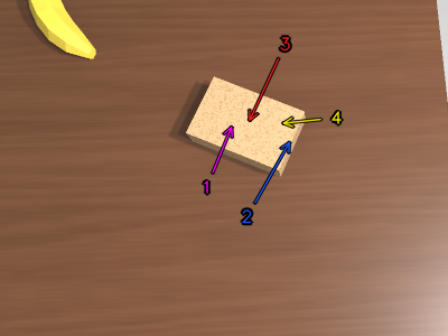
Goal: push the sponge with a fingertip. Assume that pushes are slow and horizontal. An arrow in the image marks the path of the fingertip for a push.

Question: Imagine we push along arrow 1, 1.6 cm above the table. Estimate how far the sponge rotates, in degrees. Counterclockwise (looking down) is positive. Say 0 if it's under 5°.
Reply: -32
